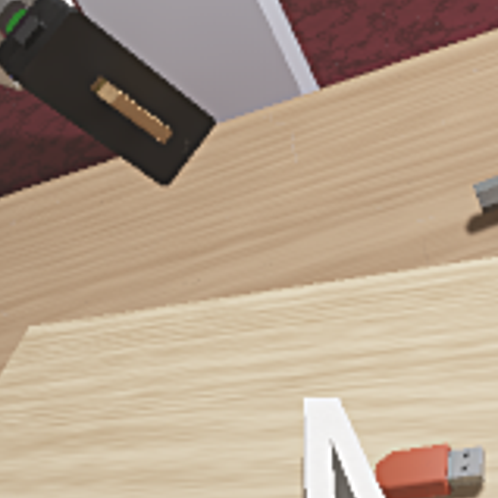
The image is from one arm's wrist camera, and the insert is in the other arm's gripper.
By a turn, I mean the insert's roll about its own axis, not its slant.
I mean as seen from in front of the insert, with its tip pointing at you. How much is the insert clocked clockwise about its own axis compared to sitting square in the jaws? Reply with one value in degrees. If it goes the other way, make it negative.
-13.1
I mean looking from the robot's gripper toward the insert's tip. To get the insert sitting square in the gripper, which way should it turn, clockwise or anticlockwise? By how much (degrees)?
13.1° anticlockwise
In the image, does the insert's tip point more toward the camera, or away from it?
Toward
